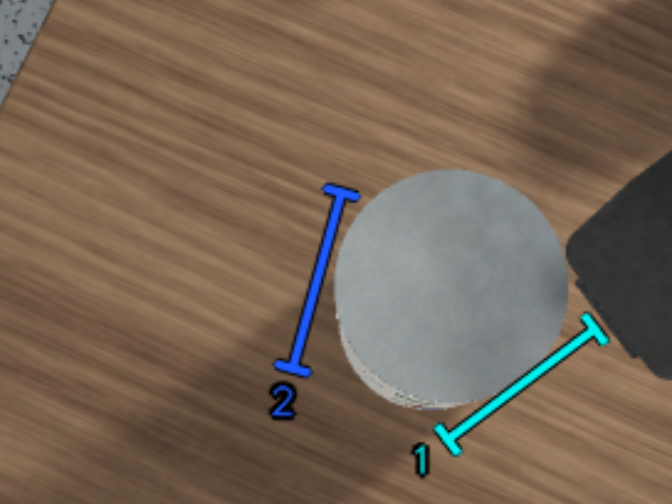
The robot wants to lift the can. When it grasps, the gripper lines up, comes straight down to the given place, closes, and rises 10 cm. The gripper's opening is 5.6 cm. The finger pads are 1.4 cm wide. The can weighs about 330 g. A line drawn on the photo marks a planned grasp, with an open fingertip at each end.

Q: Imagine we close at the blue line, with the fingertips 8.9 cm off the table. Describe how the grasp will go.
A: It slips out as the fingers close.
